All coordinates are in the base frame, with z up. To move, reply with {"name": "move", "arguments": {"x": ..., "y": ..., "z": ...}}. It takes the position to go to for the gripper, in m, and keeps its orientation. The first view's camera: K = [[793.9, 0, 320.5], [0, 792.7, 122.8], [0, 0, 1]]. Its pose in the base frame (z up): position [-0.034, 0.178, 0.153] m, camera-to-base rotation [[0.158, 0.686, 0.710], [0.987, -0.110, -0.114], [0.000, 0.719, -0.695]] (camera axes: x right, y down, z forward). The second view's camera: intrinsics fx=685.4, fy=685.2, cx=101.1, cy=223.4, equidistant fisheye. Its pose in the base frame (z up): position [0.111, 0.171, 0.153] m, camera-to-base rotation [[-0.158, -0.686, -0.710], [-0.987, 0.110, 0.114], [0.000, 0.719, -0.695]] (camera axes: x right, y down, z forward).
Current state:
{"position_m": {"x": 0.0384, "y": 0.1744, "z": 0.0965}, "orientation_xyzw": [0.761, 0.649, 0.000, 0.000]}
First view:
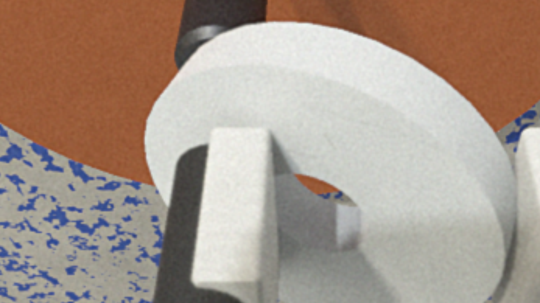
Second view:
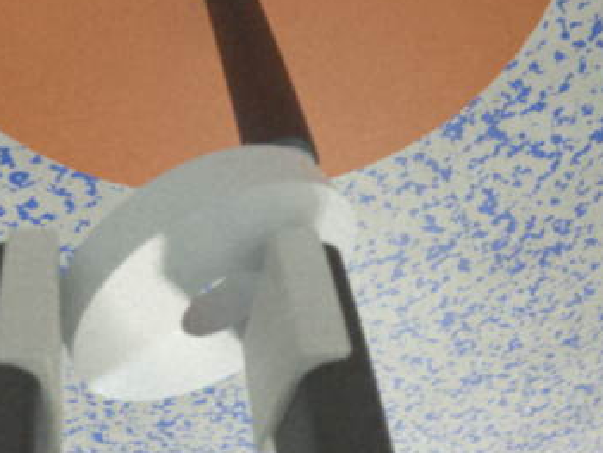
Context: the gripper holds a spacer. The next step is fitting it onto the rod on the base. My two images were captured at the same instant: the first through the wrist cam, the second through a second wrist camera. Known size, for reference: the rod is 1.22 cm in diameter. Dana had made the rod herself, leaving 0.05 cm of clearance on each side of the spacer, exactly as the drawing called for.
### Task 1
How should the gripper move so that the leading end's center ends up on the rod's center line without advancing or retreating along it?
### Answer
{"name": "move", "arguments": {"x": 0.0368, "y": 0.1585, "z": 0.0965}}
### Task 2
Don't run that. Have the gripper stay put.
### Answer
{"name": "move", "arguments": {"x": 0.0384, "y": 0.1744, "z": 0.0965}}
